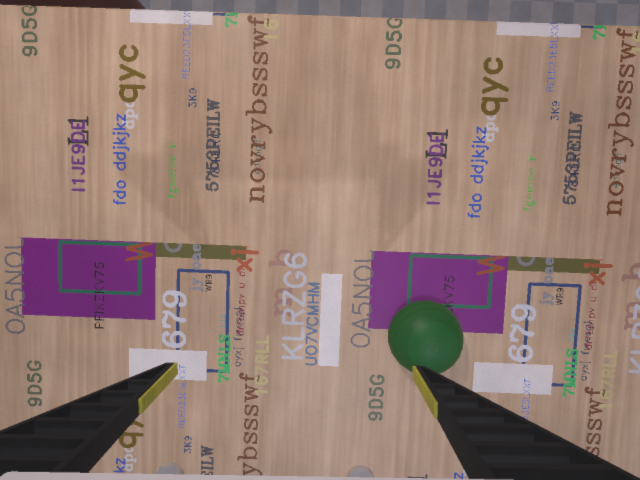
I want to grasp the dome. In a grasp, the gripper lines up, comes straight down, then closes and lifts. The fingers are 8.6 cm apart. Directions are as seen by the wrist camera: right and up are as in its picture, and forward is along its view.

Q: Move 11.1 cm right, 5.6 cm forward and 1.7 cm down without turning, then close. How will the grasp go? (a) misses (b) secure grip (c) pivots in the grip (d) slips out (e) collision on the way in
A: e

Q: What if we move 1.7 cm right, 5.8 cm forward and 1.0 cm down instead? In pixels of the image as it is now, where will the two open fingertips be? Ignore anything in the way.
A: [252, 349] and [417, 351]

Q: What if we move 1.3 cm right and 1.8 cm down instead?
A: [212, 418] and [446, 421]

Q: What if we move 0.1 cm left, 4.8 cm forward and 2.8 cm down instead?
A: [213, 392] and [387, 394]

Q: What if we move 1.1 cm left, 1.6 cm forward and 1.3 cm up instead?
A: [165, 323] and [374, 326]

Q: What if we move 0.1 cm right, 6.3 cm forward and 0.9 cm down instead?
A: [225, 343] and [385, 345]

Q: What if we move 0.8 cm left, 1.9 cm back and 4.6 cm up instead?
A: [128, 245] and [401, 248]

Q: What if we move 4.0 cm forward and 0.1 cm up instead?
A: [209, 336] and [391, 338]
